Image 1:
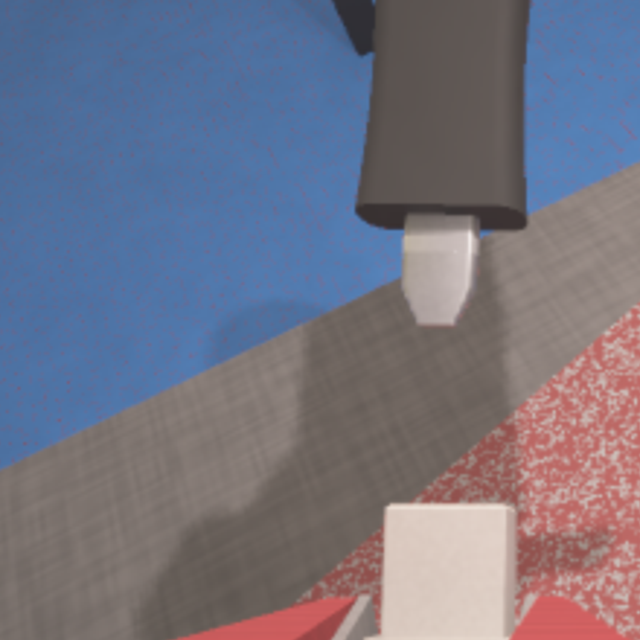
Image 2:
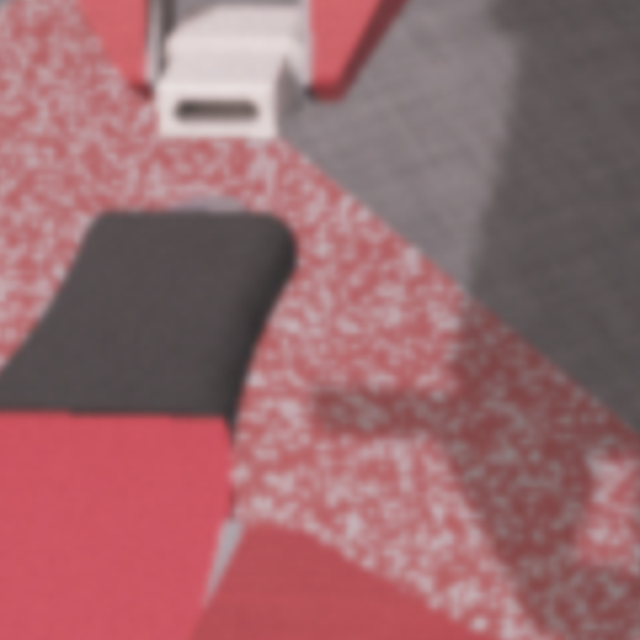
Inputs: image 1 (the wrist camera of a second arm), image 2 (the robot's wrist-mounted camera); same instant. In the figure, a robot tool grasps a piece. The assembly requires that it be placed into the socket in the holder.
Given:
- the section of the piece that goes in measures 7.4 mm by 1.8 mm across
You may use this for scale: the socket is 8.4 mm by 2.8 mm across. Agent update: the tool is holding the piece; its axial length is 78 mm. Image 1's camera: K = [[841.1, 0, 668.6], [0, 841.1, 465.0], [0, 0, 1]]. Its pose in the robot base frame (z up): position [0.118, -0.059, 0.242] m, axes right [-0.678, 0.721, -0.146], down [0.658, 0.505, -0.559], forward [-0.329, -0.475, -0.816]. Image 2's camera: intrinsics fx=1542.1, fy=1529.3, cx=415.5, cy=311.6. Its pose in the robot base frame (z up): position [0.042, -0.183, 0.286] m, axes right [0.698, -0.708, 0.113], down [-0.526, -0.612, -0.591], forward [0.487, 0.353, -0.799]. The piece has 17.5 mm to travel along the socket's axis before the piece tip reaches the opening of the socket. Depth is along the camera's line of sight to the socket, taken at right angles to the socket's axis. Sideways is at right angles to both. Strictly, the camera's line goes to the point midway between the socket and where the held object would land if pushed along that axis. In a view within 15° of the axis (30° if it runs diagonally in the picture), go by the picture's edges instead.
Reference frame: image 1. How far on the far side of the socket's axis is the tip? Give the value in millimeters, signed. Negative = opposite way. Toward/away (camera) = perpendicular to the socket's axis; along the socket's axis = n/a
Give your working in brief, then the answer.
Image 1: tip at (437, 325), socket at (452, 506)
Image 2: tip at (216, 200), socket at (216, 112)
Let g be the gap along the axis, d the offset away from image 1's camera, and s the offset to the right in image 1
s ≈ -1.9 mm
In image 1 it looks 17.4 mm out along the axis: 1.0 g - 0.06 d = 17.4
In image 2 it looks 3.2 mm across the axis (right is positive): 0.7 d - 0.72 s = 3.2
Solving: g = 17.6 mm, d = 2.6 mm
Answer: 2.6
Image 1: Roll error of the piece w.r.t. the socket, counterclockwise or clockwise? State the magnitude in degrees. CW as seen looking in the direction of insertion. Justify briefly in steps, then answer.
Across its tip, its midline runs from (418, 325) to (455, 325)
Matched to the socket, that would run from (418, 325) to (455, 325)
So it's rolled about 0°
Answer: 0°
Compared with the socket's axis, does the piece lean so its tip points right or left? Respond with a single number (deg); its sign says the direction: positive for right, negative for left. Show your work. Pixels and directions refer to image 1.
Tip at (437, 325)
30 mm back along its center line: (452, 32)
If it were straight, that would be at (444, 32)
The difference has a component of 7.2 px right
At about 10.45 px/mm, that's 7.2 / 10.45 = 0.7 mm
Its back end leans asin(0.7 / 30) = 1° that way, so its tip points left
Answer: -1
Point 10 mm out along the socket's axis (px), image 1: (455, 398)
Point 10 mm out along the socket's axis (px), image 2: (199, 147)
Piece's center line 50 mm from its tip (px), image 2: (52, 529)
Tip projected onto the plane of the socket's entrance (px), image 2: (244, 133)
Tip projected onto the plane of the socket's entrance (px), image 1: (432, 507)
